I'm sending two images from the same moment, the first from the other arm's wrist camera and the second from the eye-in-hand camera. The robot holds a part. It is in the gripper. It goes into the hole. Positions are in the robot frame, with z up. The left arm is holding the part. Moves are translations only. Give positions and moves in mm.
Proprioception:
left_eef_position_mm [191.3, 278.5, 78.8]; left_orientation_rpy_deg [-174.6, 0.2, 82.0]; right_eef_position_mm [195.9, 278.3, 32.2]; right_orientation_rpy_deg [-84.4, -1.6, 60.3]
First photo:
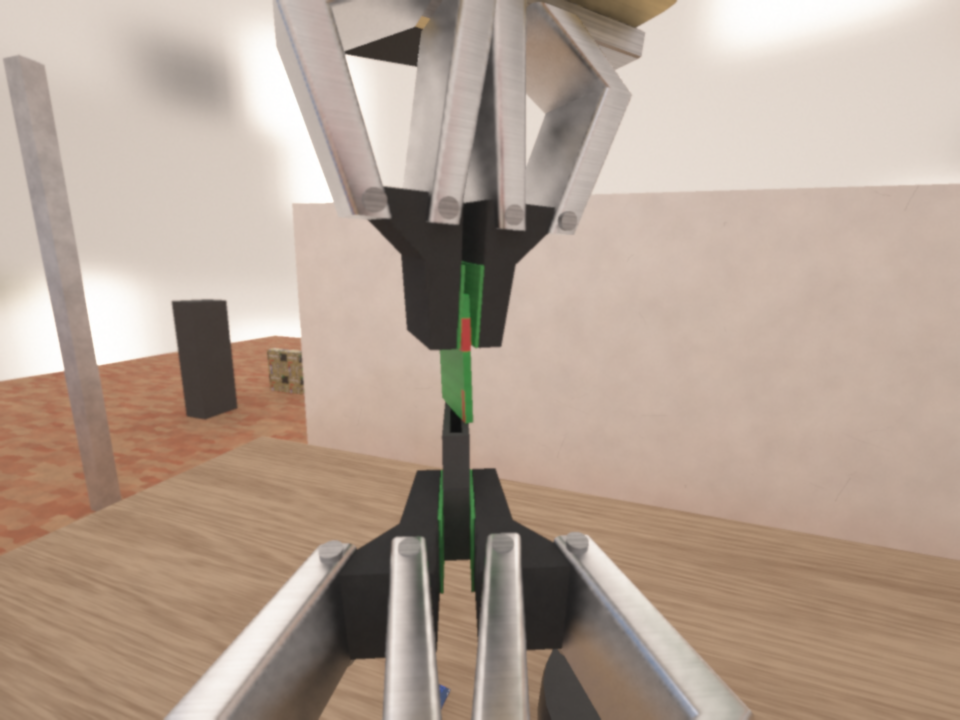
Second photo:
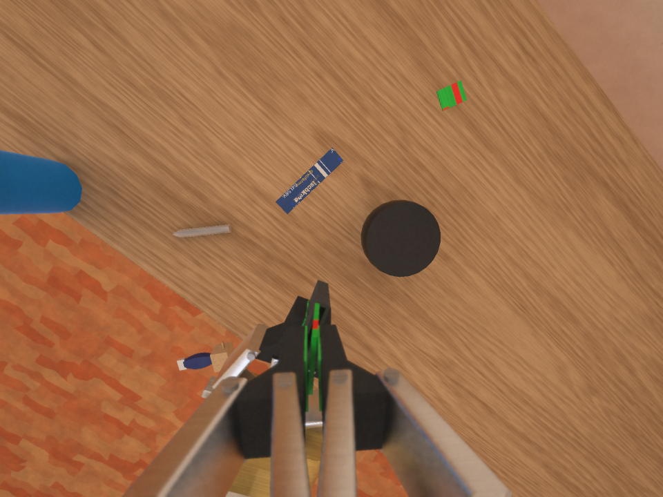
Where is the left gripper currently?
[191.3, 278.5, 78.8]
